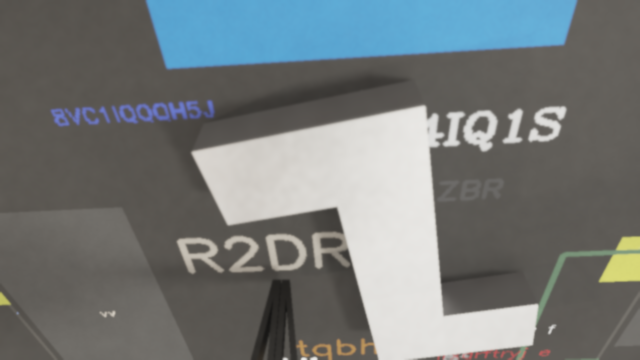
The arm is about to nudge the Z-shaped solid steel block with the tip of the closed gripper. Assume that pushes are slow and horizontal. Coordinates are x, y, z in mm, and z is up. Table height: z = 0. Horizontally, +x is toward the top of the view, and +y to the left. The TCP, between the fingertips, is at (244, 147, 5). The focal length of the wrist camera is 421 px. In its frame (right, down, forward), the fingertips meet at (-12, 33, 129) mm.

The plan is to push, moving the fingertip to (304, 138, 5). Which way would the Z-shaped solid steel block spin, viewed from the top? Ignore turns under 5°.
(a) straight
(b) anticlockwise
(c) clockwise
c
